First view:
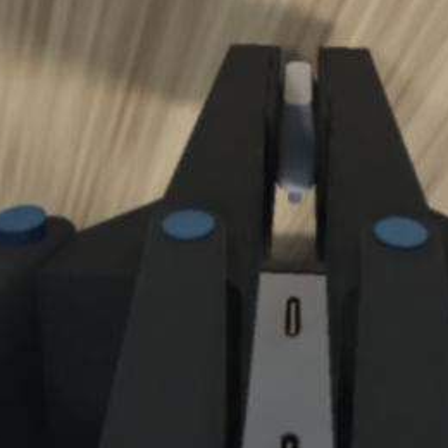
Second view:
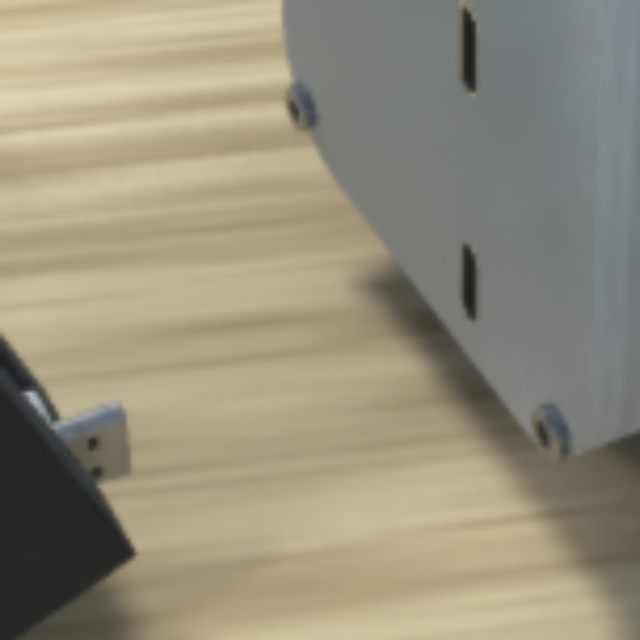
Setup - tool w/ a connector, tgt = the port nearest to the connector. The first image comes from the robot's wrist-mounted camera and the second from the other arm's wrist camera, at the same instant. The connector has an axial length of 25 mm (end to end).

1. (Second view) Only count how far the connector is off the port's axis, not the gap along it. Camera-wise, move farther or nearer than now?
Nearer
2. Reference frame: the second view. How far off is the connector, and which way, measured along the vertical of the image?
3 mm toward the bottom
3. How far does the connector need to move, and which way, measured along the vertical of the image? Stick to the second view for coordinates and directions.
3 mm toward the top
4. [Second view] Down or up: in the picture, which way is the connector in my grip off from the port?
down
